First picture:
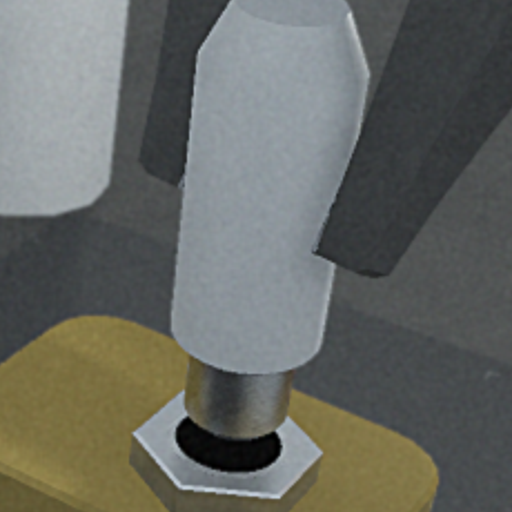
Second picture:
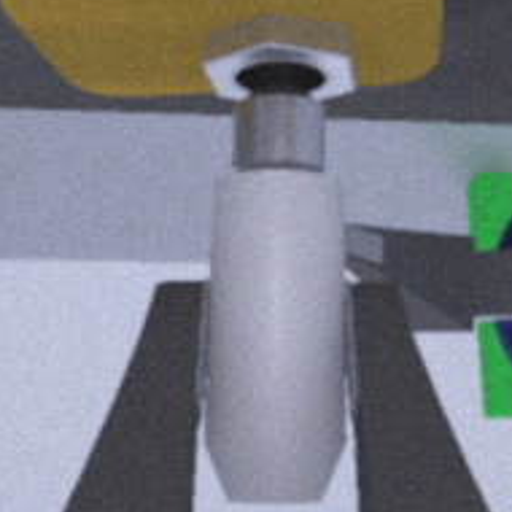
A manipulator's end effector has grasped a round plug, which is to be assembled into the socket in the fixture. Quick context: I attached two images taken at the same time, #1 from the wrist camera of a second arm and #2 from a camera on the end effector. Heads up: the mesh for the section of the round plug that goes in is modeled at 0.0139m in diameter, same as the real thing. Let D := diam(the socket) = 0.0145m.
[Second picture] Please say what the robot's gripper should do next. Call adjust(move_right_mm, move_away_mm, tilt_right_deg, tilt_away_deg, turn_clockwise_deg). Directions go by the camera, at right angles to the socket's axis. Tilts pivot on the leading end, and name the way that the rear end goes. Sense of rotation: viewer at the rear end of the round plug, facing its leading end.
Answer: adjust(0.2, 0.7, 0, -3, 0)
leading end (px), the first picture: [234, 418]
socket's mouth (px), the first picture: [228, 440]
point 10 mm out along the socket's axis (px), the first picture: [239, 378]
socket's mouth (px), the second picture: [280, 79]
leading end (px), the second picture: [279, 96]
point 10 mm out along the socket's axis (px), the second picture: [280, 140]
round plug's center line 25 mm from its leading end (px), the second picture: [277, 261]
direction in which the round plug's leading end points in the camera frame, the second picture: [0.00, -0.93, 0.37]
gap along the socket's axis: 3 mm
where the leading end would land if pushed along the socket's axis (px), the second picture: [279, 77]
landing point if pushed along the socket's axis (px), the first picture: [230, 437]
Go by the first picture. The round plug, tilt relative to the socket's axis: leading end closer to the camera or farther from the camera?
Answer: farther
